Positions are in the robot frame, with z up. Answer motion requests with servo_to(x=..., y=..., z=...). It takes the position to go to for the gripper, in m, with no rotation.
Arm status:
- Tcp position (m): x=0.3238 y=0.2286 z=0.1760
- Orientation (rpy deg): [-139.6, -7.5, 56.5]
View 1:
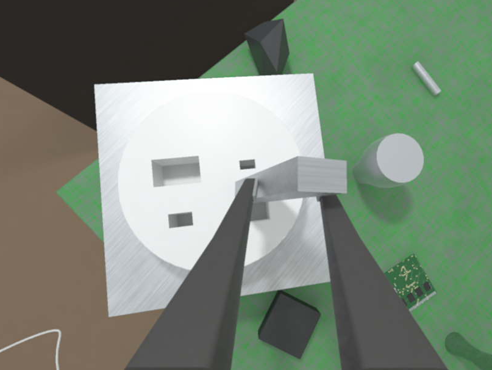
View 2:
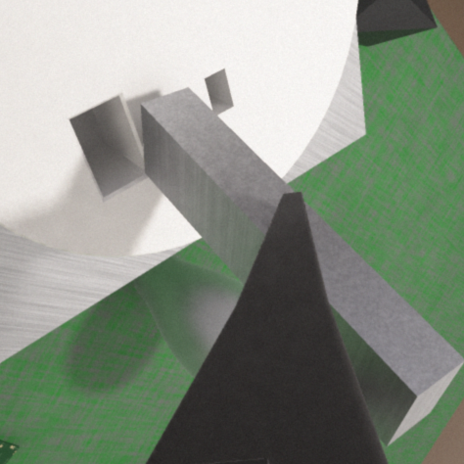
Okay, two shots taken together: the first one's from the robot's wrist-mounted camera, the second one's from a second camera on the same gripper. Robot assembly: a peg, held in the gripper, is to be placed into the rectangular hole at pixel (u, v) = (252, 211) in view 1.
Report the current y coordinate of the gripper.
0.2286 m
